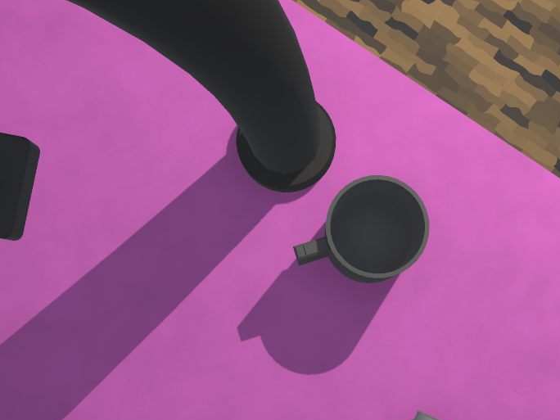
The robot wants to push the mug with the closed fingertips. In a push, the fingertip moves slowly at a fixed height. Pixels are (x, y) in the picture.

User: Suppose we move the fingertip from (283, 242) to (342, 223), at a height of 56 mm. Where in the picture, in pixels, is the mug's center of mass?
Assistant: (365, 235)

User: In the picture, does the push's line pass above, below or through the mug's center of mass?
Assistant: Above it

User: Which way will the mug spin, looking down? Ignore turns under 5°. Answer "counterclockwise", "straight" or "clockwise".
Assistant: clockwise
